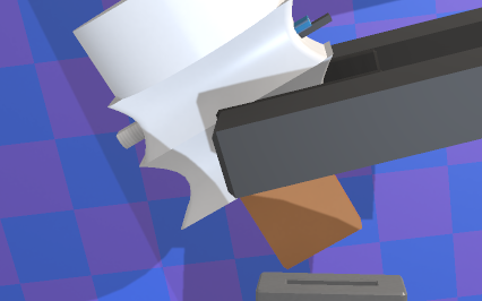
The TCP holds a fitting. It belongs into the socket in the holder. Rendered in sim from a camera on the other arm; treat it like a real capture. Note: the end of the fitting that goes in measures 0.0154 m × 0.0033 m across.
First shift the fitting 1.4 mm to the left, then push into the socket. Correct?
Not yet. That move goes the wrong way. Swing the fitting's back end 31° to the right and 9° further from the camera, pivoting on its tip. Move the fitting 1.4 mm to the right. Then push it straight in.
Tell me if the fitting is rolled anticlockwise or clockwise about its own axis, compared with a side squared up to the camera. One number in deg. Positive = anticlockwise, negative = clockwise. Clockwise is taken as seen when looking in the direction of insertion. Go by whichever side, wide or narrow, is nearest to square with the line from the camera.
-8
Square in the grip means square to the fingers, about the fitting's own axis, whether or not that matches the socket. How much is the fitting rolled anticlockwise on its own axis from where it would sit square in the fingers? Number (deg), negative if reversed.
2
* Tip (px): (324, 246)
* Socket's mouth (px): (331, 282)
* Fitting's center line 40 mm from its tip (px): (199, 41)
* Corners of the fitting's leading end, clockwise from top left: (287, 263), (360, 222), (361, 228), (287, 269)
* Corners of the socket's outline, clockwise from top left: (286, 278), (375, 280), (376, 285), (286, 283)
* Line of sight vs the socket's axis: 76°
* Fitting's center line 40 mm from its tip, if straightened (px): (329, 6)
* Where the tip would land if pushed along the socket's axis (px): (323, 282)
